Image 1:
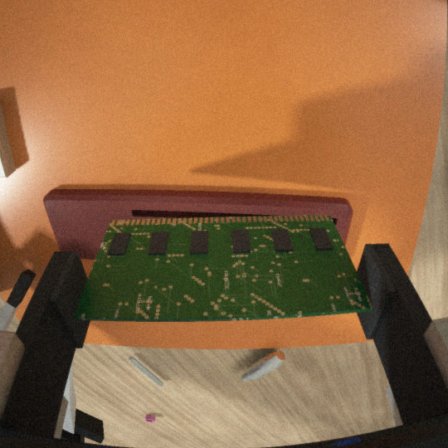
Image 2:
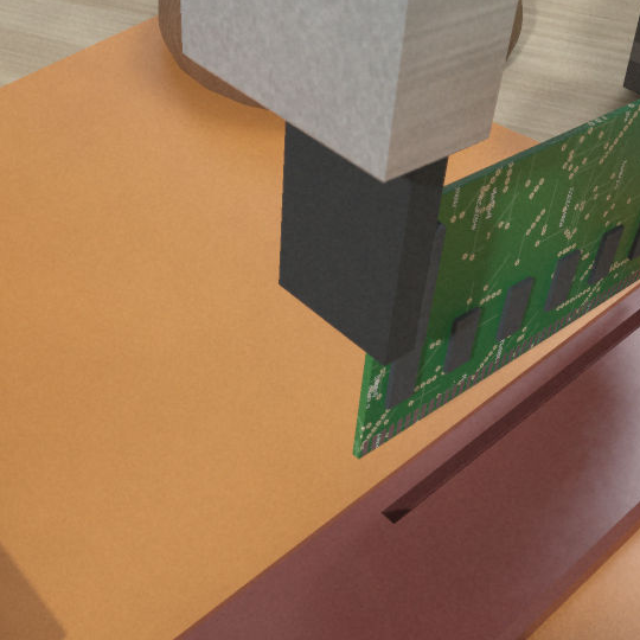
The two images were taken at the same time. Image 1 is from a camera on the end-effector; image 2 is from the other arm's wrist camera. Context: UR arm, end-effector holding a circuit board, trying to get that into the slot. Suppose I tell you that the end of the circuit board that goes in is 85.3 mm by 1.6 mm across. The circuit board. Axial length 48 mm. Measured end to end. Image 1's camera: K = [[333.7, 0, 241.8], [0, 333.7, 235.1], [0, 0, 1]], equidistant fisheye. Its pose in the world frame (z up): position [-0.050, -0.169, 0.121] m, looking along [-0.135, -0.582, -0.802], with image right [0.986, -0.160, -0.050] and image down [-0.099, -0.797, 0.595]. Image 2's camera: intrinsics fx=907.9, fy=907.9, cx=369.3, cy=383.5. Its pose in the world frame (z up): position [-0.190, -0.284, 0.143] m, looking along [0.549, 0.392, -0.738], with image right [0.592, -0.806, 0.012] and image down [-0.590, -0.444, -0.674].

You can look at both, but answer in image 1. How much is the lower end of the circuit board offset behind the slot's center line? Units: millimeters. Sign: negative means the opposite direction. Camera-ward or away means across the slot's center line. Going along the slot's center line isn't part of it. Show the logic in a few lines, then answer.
Image 1: leading end at [220, 218], slot at [232, 216]
Image 2: leading end at [515, 355], slot at [543, 394]
Let g be the gap along the axis, d the offset away from image 1's camera, and s the offset to the right in image 1
s ≈ -4.6 mm
In image 1 it looks 1.2 mm out along the axis: 0.55 g + 0.83 d + 0.03 s = 1.2
In image 2 it looks 6.3 mm out along the axis: 0.68 g - 0.45 d + 0.58 s = 6.3
Solving: g = 9.9 mm, d = -5.0 mm
Final answer: -5.0
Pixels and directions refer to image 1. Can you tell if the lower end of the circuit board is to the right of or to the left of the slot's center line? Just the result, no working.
left
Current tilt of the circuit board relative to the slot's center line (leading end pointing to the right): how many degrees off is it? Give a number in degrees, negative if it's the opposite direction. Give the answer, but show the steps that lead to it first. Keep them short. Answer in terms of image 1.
Leading end at [220, 218]
30 mm back along its center line: [222, 273]
If it were straight, that would be at [210, 272]
The difference has a component of 11.2 px to the right
At about 3.26 px/mm, that's 11.2 / 3.26 = 3.4 mm
Its tail end leans asin(3.4 / 30) = 7° that way, so its leading end points to the left
Final answer: -7
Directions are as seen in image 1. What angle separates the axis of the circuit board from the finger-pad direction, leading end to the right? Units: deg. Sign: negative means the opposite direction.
0
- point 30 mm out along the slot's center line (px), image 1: [226, 265]
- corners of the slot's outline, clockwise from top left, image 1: [132, 209], [337, 218], [335, 225], [133, 216]
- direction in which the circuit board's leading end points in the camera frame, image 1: [-0.06, -0.60, 0.79]
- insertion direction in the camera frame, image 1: [0.05, -0.60, 0.80]
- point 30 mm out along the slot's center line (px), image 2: [569, 281]
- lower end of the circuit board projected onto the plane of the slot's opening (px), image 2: [509, 389]
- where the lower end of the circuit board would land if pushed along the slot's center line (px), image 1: [223, 204]
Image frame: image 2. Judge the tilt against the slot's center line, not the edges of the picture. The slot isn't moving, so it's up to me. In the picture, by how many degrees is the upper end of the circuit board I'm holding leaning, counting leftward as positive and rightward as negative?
-4°
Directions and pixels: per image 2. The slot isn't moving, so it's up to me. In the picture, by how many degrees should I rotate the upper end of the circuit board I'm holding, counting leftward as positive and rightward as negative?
4°
